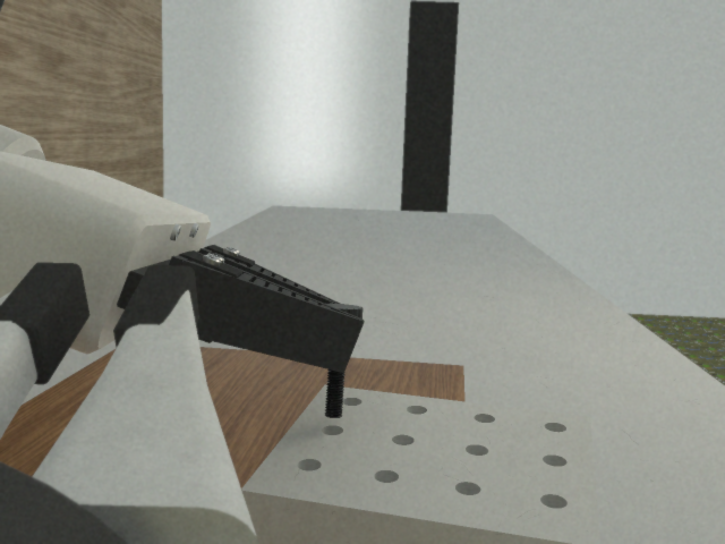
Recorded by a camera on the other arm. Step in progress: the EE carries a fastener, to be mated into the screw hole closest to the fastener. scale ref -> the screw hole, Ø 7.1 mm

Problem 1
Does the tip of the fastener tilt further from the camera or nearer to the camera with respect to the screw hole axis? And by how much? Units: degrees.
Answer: 10.1 deg nearer

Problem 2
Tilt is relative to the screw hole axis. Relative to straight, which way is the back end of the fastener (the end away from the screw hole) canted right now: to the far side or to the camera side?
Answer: Far side

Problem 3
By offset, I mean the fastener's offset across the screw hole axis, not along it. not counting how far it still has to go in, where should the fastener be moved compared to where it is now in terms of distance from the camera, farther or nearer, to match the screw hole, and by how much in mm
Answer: nearer, 2.9 mm

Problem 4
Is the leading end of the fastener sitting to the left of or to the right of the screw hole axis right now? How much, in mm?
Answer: 0.2 mm right
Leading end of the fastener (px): [333, 416]
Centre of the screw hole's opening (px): [332, 430]
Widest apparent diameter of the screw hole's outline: 22 px
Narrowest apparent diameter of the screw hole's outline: 10 px
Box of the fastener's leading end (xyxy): [324, 413, 342, 418]
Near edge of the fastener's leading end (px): [333, 418]
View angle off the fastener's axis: 74.9 deg
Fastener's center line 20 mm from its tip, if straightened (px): [333, 358]
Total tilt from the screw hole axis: 10.7 deg
